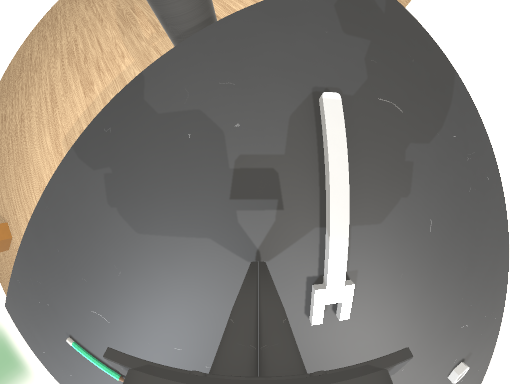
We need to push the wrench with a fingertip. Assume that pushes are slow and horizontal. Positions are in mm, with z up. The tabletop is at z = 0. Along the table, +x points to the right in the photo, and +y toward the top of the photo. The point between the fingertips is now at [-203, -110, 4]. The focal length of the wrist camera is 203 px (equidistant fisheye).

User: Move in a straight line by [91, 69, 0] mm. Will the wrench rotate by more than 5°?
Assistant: Yes.
